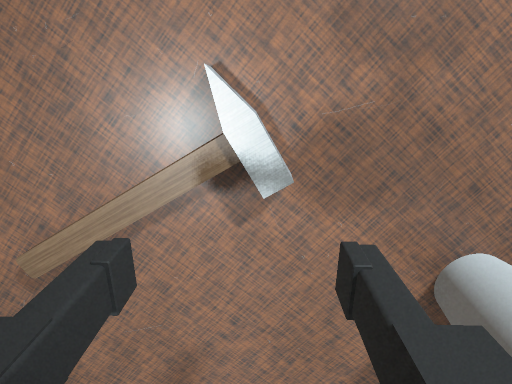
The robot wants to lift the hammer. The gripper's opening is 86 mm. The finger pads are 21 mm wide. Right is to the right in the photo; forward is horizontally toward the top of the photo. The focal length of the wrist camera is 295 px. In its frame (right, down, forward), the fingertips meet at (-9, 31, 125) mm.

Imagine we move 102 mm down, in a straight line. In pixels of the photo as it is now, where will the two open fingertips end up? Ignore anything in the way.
(189, 187) and (304, 189)

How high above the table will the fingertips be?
6 mm

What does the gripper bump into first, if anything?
The hammer

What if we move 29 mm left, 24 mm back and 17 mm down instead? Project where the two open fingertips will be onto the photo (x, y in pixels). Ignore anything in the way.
(96, 285) and (266, 288)

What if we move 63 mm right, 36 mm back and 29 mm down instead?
(277, 291) and (433, 294)

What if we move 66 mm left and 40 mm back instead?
(7, 335) and (188, 339)
